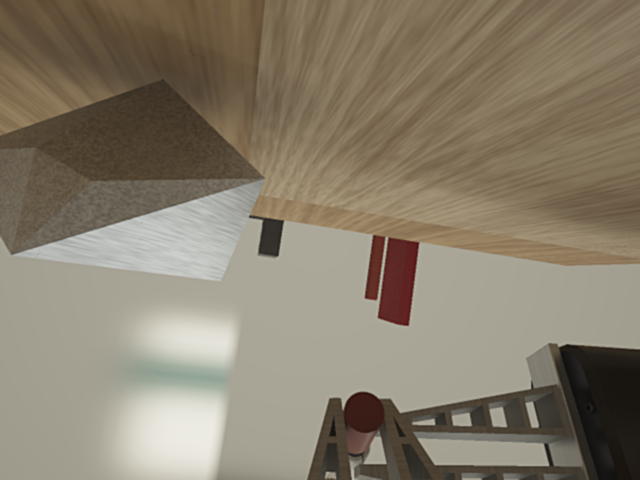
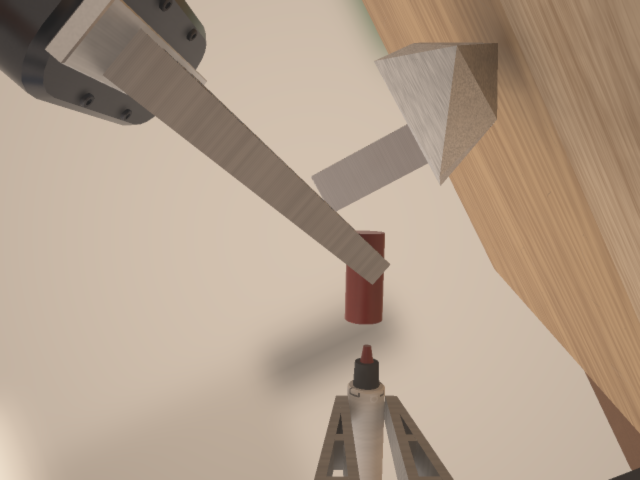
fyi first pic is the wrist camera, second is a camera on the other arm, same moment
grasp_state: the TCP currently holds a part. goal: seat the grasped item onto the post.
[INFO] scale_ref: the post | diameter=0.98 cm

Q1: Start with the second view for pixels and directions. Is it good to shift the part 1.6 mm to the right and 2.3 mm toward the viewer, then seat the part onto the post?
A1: Yes. It's already straight, so go ahead.
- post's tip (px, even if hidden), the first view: x=358, y=437
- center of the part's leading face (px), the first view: x=354, y=435
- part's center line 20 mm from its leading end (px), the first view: x=360, y=421
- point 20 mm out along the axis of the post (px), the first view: x=364, y=424
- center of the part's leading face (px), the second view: x=363, y=319
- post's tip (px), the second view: x=367, y=345
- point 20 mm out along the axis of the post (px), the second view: x=368, y=292
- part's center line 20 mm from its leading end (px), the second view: x=364, y=266
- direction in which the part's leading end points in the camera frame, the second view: [-0.02, 1.00, 0.10]
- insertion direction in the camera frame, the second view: [-0.02, 1.00, 0.10]
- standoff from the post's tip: 9.1 mm
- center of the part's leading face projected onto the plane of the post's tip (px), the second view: x=362, y=343
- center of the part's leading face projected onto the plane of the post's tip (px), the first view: x=352, y=440
